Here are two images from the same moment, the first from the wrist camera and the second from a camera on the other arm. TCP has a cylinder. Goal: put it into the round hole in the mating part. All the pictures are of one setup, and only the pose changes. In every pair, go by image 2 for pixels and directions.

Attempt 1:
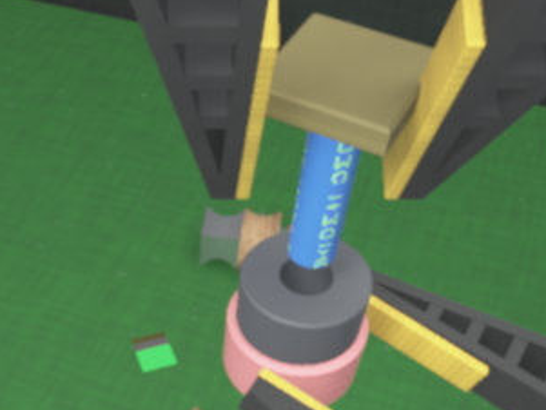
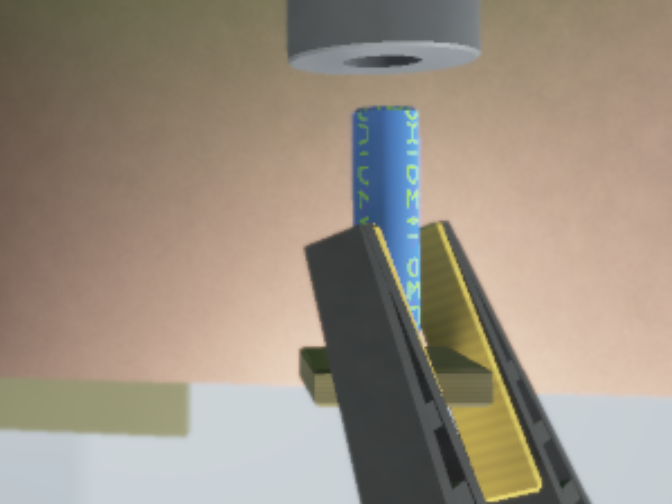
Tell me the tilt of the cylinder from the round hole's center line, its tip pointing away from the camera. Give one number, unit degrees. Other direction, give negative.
0

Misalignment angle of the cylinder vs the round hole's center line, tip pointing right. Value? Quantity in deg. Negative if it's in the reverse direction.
0

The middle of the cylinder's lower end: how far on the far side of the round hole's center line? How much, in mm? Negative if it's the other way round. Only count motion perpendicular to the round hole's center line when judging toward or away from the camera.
-0.1
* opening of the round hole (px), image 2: (381, 61)
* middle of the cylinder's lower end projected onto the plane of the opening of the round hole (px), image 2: (384, 61)
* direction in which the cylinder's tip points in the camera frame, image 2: [-0.01, -1.00, 0.00]

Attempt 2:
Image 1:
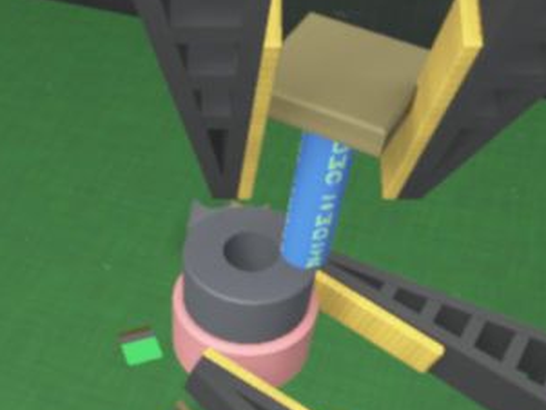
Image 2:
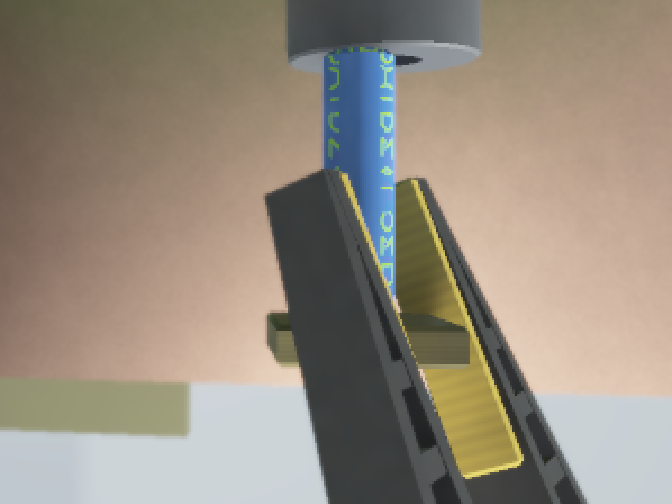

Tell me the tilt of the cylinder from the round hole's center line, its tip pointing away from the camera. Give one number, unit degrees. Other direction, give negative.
1

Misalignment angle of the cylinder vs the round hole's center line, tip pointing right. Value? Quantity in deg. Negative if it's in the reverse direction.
0

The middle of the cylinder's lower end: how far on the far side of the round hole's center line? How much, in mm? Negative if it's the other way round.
-8.4
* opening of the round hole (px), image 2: (381, 61)
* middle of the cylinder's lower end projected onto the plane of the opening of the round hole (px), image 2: (358, 51)
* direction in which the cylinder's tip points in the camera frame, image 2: [0.00, -1.00, 0.02]
